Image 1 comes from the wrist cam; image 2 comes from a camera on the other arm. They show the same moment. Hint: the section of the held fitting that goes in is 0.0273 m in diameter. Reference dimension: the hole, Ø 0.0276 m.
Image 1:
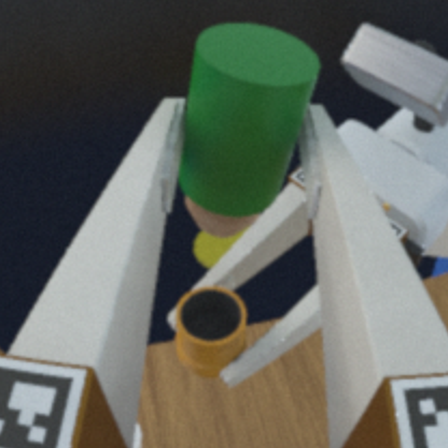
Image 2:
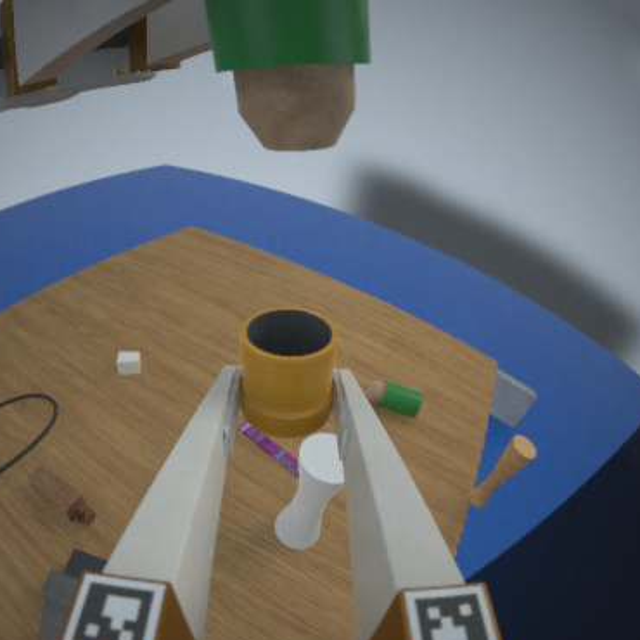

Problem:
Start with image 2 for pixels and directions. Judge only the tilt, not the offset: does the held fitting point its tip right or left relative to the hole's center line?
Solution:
Right

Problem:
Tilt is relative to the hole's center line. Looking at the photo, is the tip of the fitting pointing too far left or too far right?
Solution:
It's pointing too far right.

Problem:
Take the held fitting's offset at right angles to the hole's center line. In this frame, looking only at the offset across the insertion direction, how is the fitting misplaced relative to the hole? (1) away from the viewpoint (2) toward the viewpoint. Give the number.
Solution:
2

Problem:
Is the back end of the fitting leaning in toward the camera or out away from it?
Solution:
toward

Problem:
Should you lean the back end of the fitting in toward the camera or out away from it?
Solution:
away

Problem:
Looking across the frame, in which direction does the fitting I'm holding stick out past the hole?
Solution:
To the right.

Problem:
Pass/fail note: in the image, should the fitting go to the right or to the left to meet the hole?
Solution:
To the left
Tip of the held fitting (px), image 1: (220, 219)
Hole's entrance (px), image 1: (210, 314)
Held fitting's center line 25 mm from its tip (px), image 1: (231, 169)
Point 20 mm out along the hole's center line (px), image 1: (210, 290)
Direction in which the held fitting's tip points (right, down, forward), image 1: [-0.17, 0.73, 0.66]
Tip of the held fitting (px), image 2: (299, 143)
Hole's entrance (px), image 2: (289, 330)
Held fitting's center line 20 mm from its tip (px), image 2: (293, 67)
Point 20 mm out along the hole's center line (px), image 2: (291, 276)
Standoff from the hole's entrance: 60.7 mm
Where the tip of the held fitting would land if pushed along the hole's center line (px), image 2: (292, 340)
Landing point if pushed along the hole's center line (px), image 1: (219, 306)

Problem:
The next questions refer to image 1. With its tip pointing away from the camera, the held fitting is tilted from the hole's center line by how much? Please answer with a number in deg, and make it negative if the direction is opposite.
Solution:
0.6
